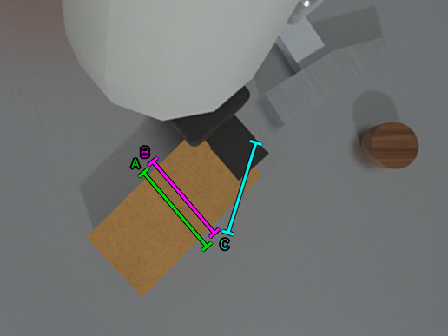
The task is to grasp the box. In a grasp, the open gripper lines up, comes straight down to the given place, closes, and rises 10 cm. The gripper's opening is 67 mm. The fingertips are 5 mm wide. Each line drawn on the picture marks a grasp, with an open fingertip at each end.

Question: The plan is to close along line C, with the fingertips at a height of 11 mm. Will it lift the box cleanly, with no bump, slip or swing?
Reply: No
